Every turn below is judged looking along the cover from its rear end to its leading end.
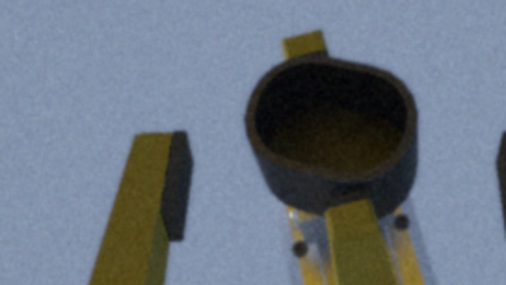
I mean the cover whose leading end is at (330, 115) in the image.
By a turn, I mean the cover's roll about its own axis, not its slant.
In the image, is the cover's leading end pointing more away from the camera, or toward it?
toward
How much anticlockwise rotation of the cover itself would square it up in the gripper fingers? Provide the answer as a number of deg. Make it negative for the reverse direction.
-30
